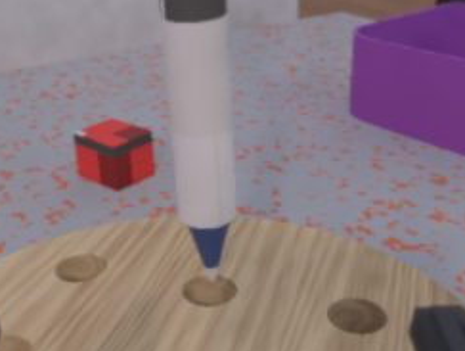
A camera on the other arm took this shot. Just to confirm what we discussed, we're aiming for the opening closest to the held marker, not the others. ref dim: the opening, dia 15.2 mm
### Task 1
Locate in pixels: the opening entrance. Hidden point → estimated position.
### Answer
(209, 289)

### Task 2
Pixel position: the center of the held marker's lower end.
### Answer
(212, 279)

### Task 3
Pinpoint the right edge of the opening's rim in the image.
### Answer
(236, 288)

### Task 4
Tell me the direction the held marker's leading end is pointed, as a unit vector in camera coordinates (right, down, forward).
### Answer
[0.06, 0.88, 0.47]

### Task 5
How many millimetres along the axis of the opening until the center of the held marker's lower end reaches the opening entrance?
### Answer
5.4 mm

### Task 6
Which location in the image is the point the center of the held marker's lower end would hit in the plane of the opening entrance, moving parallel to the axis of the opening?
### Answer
(213, 296)

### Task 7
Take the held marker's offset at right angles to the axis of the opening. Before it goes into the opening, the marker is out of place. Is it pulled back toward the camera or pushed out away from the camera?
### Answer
Pulled back

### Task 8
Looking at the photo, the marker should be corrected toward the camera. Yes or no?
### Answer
No

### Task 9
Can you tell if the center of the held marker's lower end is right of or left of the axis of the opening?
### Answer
right

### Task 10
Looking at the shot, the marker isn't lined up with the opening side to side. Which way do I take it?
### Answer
Left

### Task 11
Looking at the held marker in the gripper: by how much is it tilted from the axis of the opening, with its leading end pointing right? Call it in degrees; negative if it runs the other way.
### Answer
+1

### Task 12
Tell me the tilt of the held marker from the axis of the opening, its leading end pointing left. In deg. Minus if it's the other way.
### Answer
-1

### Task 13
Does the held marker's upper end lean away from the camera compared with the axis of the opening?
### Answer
no
